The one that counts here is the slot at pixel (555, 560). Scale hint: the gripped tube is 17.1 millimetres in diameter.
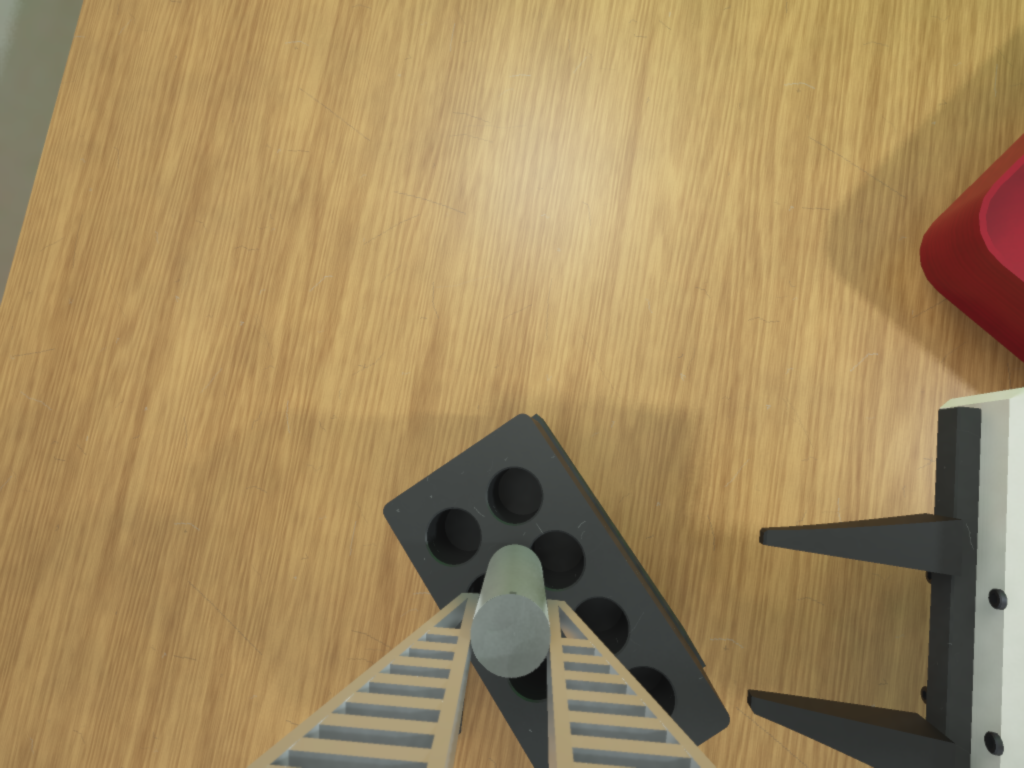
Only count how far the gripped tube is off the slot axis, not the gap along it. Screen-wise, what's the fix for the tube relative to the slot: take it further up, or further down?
Take it further up on the screen.
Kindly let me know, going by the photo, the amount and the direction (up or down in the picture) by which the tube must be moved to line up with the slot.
Up, 3.4 mm
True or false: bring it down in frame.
False
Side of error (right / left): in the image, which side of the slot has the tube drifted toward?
Left
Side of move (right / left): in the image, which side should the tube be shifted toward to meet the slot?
Right
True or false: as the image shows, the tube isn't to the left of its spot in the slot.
False
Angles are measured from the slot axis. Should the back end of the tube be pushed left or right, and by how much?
Left, 5°
